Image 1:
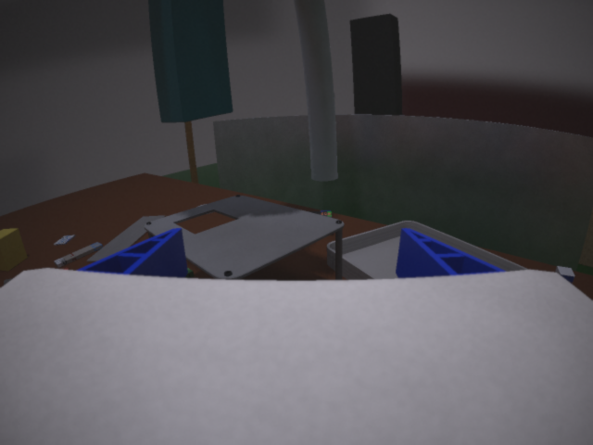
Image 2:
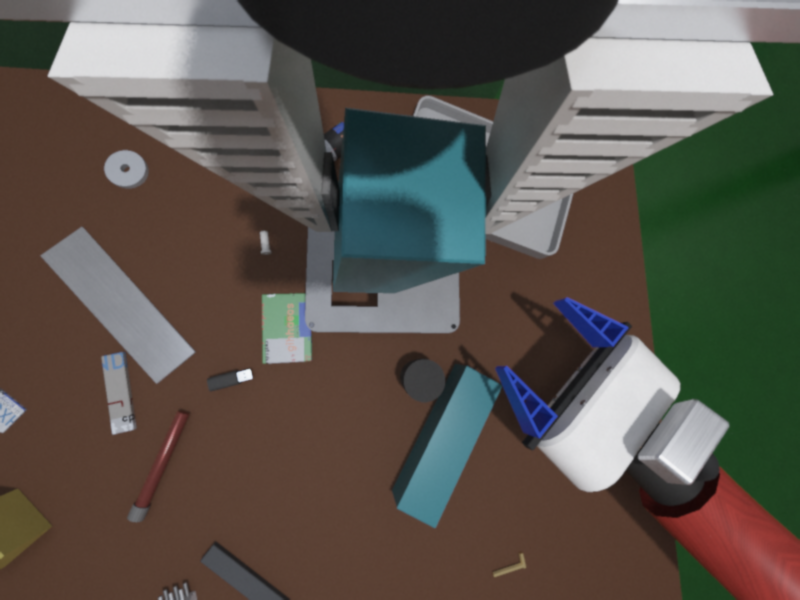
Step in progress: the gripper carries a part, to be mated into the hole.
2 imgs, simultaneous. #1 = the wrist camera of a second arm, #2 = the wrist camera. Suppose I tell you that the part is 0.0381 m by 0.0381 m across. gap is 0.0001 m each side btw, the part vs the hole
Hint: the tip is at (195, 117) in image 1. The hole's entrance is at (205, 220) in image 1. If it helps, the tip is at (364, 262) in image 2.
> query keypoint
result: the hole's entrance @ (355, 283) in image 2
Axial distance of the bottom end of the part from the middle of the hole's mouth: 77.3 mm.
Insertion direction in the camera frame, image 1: [0.05, 0.94, 0.35]
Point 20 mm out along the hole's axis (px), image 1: (201, 195)
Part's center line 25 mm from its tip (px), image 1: (191, 82)
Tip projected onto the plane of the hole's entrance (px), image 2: (360, 282)
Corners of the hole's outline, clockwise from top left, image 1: (172, 222), (213, 209), (239, 218), (194, 234)
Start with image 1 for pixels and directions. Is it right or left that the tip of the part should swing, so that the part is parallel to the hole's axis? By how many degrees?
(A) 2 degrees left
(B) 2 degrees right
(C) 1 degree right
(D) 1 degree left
A
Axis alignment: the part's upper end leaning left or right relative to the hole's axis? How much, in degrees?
2 degrees left
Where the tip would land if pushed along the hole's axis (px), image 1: (208, 221)
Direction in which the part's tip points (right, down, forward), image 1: [0.07, 0.90, 0.44]
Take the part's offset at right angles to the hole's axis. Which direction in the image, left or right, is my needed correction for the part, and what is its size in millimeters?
Left, 2.8 mm
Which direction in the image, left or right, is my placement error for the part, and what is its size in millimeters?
Right, 2.8 mm
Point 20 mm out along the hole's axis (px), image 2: (355, 279)
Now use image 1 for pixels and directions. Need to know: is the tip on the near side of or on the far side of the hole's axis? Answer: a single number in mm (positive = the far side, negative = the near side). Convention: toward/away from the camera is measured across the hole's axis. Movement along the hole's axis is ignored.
-3.4
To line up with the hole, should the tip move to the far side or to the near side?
Far side
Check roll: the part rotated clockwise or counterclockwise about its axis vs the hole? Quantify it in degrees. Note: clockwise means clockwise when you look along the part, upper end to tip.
0 degrees
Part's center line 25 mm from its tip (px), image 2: (369, 255)
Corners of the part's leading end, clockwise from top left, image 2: (335, 231), (394, 234), (393, 292), (334, 290)
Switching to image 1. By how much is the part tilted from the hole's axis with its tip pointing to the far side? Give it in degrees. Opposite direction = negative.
+5
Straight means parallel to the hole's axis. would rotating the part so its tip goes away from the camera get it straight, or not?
no
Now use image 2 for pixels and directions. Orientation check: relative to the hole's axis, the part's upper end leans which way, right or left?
Right
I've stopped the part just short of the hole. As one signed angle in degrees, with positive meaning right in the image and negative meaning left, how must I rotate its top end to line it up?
-3°
